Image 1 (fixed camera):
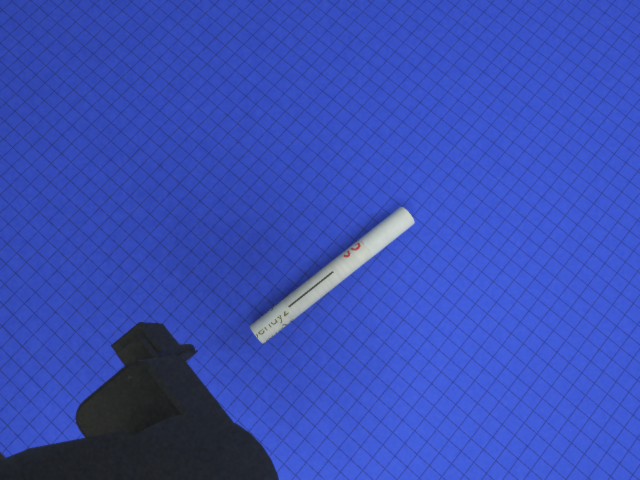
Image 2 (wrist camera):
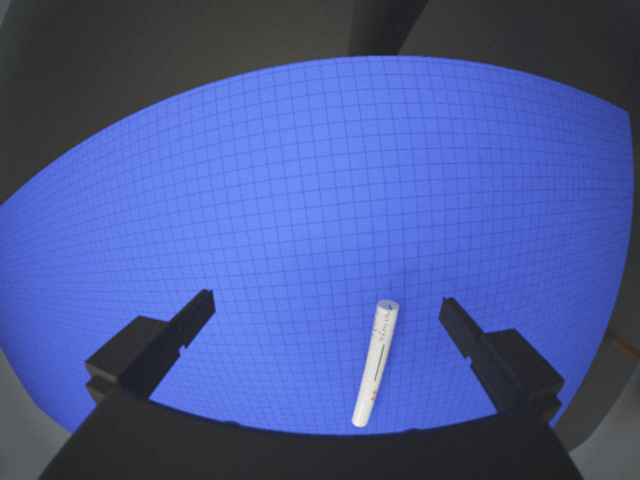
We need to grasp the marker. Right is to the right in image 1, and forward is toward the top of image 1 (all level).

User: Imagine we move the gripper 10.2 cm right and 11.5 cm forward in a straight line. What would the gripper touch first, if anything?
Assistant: Nothing
